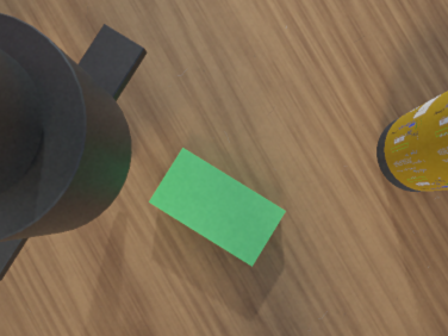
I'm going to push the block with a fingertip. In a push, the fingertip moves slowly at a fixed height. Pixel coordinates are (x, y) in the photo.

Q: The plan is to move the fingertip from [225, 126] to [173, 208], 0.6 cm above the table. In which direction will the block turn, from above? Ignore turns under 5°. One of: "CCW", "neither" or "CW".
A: CCW
